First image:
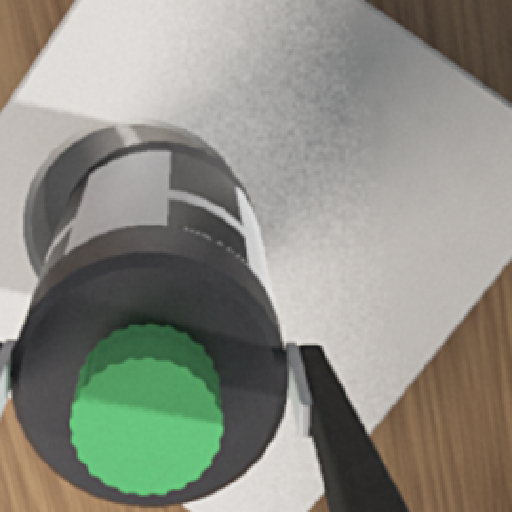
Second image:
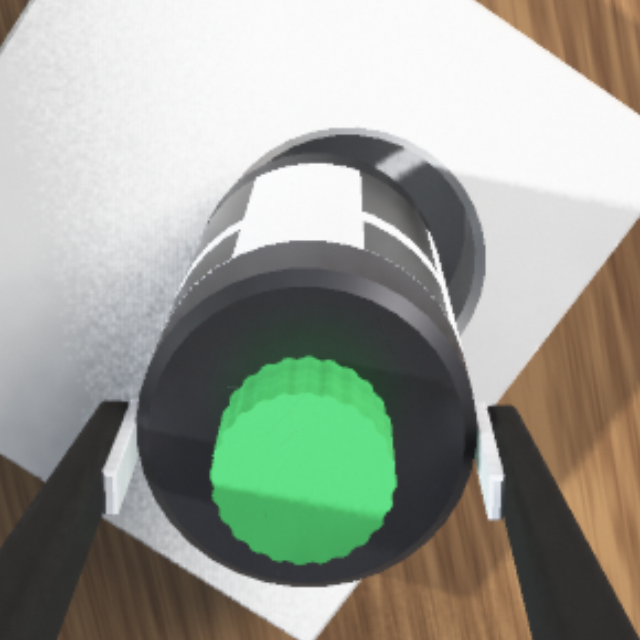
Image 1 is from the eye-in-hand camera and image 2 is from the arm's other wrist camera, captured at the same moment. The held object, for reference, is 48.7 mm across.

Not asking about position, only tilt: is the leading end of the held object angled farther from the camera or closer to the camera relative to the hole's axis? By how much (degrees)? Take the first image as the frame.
closer, 1°
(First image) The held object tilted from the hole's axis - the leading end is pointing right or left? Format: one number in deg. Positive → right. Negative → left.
0
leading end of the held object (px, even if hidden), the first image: x=159, y=233
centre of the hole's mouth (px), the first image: x=135, y=227
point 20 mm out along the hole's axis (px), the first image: x=131, y=256
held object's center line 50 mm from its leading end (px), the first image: x=153, y=319
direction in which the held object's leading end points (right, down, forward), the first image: [0.02, -0.21, 0.98]
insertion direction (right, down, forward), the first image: [0.02, -0.20, 0.98]
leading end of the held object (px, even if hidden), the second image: x=317, y=266
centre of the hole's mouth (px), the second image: x=347, y=262
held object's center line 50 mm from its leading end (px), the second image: x=311, y=361
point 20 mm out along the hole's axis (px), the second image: x=348, y=295
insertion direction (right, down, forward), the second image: [0.02, -0.19, 0.98]
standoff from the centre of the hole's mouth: 3.4 mm
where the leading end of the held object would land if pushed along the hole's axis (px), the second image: x=318, y=261
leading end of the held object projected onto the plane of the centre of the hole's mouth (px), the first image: x=159, y=228
